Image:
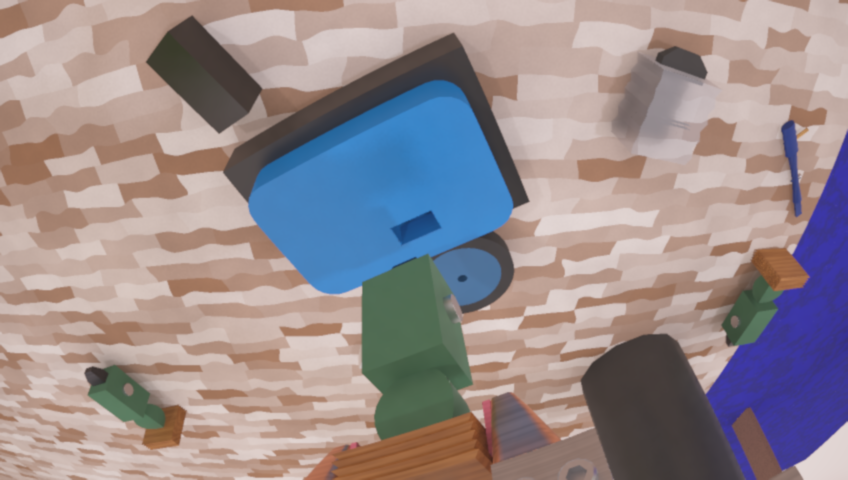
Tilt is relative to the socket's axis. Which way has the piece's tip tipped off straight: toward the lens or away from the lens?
Away from the lens, by 3°.
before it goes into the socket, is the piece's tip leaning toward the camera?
no
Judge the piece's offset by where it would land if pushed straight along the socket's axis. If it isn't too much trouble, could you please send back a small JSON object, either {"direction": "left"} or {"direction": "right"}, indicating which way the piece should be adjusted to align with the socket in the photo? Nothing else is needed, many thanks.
{"direction": "right"}
